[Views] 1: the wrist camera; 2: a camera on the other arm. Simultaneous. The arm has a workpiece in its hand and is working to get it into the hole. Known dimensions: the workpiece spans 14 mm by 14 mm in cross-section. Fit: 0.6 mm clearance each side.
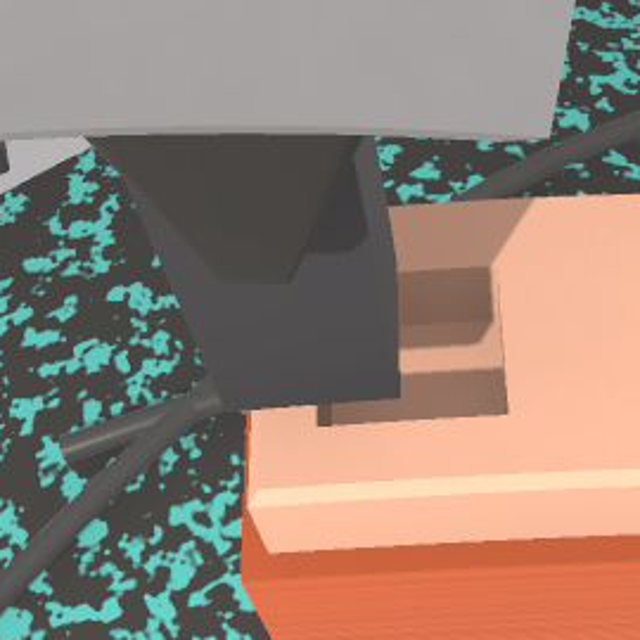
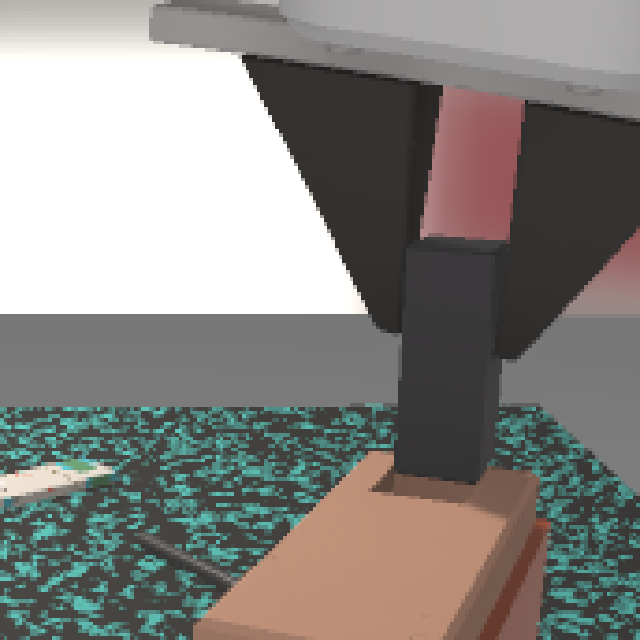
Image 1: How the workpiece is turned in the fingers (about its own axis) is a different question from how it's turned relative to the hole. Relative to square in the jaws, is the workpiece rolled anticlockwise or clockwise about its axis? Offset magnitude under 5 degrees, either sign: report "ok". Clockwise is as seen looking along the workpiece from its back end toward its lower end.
ok

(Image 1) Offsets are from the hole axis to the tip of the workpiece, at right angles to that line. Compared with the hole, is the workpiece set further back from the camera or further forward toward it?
Further back

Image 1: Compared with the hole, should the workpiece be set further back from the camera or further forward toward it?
Further forward
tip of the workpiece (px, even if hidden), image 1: (314, 338)
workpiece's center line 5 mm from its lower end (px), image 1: (304, 301)
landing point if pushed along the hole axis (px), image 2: (444, 469)
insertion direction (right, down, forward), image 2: [-0.01, 0.97, 0.23]
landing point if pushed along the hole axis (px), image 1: (315, 340)
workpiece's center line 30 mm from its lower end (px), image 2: (456, 289)
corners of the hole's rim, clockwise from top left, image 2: (395, 462), (483, 475), (463, 504), (369, 491)
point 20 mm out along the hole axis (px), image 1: (382, 175)
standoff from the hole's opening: 0 mm
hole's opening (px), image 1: (409, 342)

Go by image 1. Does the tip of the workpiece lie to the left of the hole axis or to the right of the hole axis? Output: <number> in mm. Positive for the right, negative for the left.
-8

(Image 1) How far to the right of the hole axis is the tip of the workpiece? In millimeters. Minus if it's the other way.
-8
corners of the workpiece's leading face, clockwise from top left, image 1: (241, 285), (391, 271), (394, 396), (234, 409)
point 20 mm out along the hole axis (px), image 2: (435, 362)
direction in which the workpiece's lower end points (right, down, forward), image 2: [-0.02, 0.97, 0.23]
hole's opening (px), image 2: (427, 482)
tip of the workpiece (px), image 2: (444, 467)
